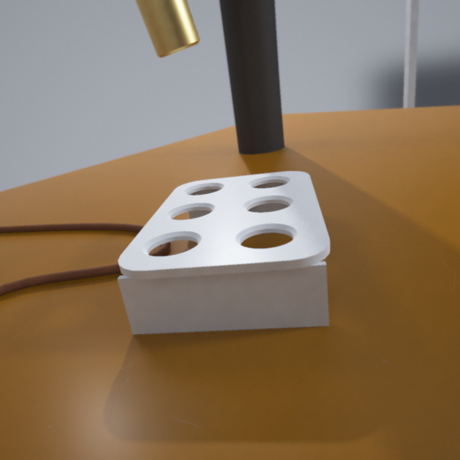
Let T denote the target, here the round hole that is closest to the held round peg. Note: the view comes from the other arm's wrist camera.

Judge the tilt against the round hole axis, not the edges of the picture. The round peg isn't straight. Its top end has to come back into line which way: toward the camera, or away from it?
away
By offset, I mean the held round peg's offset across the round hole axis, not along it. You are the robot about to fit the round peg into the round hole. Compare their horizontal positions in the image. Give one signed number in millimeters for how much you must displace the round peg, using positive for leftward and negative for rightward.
+9 mm
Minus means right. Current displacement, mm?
-9 mm
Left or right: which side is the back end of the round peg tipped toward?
Left
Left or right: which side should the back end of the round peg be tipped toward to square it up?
Right
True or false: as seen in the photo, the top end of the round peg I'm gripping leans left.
True
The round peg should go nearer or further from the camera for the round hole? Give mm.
Further, 4 mm.
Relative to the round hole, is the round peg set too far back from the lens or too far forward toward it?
Too far forward toward the lens, 4 mm.
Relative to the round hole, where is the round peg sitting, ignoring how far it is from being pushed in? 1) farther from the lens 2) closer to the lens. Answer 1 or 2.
2
